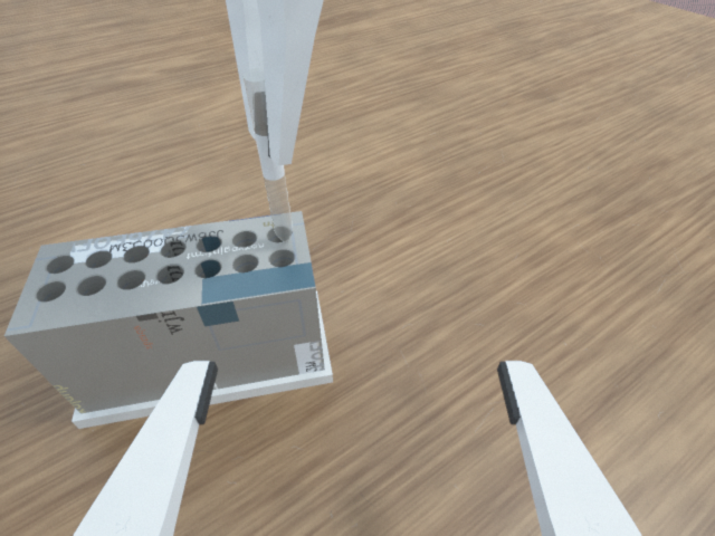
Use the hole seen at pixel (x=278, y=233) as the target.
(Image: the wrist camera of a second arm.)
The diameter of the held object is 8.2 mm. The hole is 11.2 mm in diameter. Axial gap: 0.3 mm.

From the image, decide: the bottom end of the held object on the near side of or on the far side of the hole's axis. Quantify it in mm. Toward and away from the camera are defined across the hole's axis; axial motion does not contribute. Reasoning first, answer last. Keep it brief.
Tip at x=285, y=241, hole at x=278, y=233
Gap along the axis ≈ 0.3 mm
Pushed straight in, it lands at x=286, y=241
Its miss has a component of 9.2 px to the near side
Scale that way ≈ 1.45 px/mm
Offset = 9.2 / 1.45 = 6.3 mm
Answer: near side, 6.3 mm
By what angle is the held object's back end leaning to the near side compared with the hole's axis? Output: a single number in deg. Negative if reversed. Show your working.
If it were straight, the held object would be seen about 48° from end-on
It's seen about 42° from end-on
Its back end leans 48 - 42 = 6° to the near side, so its tip points to the far side
Answer: +6
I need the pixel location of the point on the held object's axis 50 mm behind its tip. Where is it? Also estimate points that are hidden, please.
x=270, y=152
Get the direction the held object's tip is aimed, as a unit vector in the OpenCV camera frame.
[-0.01, 0.61, 0.79]
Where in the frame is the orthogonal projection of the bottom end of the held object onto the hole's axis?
x=278, y=233
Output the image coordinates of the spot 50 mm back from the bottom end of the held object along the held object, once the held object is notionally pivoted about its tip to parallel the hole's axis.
x=269, y=144
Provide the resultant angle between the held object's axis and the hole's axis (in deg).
6 degrees
